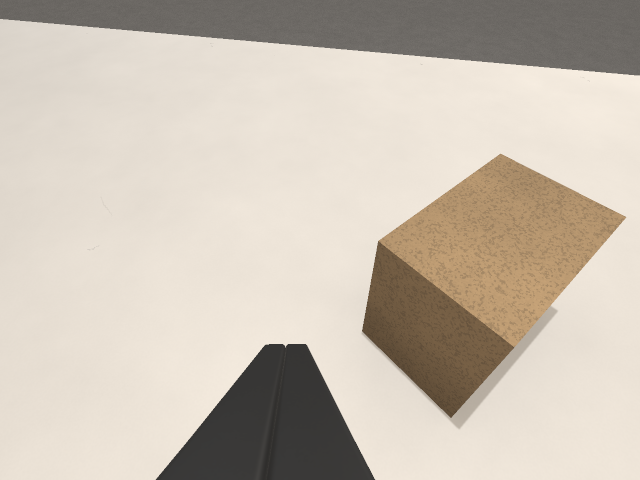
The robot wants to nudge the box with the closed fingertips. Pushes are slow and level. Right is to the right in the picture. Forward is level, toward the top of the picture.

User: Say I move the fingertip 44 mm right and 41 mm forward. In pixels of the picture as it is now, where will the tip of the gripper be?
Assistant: (406, 256)

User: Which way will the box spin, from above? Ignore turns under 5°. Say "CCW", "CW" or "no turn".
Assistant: CW

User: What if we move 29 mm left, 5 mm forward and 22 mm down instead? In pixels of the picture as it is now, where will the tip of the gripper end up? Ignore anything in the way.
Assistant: (213, 370)

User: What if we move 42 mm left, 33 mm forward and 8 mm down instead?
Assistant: (186, 284)

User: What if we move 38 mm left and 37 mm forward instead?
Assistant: (193, 265)
